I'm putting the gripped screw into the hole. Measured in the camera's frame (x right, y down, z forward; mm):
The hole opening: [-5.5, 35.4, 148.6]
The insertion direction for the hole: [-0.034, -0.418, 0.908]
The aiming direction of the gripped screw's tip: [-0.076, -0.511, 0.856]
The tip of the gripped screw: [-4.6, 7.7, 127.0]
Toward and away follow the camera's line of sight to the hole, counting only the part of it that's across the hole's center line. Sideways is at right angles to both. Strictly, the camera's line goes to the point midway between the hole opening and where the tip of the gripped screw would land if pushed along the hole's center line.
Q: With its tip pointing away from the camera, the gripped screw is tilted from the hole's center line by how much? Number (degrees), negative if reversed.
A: -6.0
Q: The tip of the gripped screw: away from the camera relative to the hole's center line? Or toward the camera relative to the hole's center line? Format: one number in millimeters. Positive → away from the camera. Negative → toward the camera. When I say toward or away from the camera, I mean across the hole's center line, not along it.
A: -34
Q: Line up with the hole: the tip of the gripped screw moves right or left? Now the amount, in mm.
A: 0 mm
